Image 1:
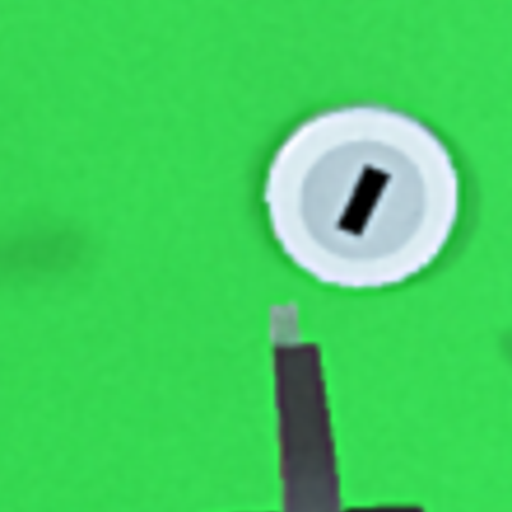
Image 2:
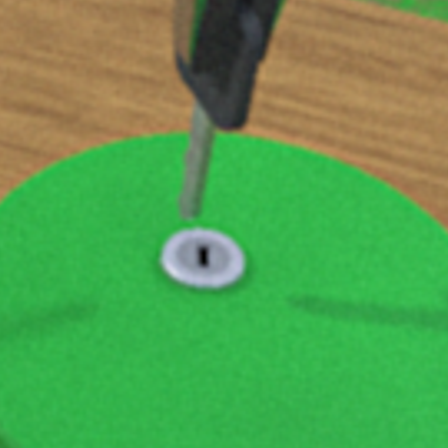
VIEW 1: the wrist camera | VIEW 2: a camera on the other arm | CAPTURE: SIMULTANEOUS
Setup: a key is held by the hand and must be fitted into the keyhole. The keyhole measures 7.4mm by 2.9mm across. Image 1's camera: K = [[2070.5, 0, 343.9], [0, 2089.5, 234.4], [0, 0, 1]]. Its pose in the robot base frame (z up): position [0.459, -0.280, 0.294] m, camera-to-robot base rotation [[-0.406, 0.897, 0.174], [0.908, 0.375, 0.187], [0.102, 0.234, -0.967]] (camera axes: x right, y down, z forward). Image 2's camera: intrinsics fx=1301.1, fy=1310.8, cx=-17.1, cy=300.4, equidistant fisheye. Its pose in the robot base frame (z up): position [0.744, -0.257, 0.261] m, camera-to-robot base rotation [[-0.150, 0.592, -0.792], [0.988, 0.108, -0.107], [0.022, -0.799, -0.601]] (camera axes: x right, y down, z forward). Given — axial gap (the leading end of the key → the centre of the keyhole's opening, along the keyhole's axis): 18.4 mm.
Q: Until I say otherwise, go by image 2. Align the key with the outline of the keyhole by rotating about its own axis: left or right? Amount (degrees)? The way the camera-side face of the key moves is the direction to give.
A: left, 27°

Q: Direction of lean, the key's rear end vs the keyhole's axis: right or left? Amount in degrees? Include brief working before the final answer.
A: Leading end at (186, 216)
30 mm back along its center line: (206, 105)
If it were straight, that would be at (201, 105)
The difference has a component of 5.1 px right
At about 4.88 px/mm, that's 5.1 / 4.88 = 1.0 mm
Its rear end leans asin(1.0 / 30) = 2° that way, so its leading end points left
Answer: right, 2°

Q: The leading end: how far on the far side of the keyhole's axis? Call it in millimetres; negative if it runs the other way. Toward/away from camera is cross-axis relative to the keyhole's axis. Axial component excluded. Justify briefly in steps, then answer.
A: Image 2: leading end at (186, 216), keyhole at (203, 256)
Image 1: leading end at (282, 318), keyhole at (363, 201)
Let g be the gap along the axis, d the offset away from image 2's camera, and s the offset to the right in image 2
s ≈ -5.2 mm
In image 2 it looks 8.0 mm out along the axis: 0.74 g + 0.67 d + 0.01 s = 8.0
In image 1 it looks 9.7 mm out along the axis: 0.35 g - 0.75 d + 0.56 s = 9.7
Solving: g = 18.4 mm, d = -8.3 mm
Answer: -8.3
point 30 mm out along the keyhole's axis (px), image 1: (380, 318)
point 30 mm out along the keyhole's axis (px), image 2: (218, 154)
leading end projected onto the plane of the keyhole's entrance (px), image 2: (177, 277)
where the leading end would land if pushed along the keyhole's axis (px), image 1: (279, 247)

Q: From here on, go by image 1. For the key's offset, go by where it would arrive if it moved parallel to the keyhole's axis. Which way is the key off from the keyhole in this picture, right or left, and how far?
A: Left, 8.9 mm

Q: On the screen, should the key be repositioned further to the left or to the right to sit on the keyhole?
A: It should be repositioned further to the right.
